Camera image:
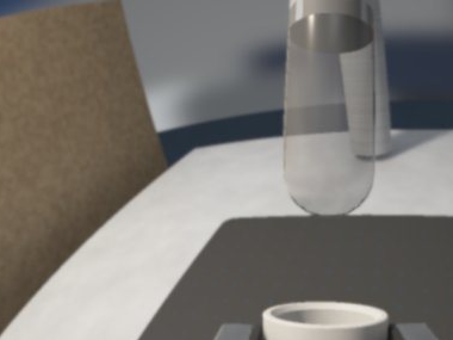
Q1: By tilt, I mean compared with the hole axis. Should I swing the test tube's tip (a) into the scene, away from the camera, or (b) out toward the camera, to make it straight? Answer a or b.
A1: b
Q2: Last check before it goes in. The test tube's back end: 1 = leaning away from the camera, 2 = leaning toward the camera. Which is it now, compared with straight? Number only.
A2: 2
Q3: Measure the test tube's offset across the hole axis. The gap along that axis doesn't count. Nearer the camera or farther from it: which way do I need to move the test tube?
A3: Nearer the camera.
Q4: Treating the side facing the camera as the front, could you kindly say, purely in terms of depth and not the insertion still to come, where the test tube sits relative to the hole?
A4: Behind it
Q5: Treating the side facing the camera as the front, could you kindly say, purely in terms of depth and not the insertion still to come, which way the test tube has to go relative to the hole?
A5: Toward the front
